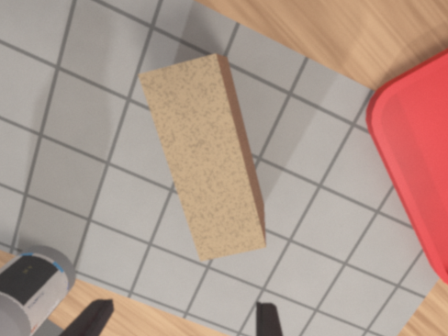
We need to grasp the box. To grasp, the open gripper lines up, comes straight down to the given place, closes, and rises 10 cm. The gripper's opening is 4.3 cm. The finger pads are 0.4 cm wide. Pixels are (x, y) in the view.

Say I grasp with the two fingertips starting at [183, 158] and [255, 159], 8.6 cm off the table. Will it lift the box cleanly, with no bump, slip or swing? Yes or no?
No
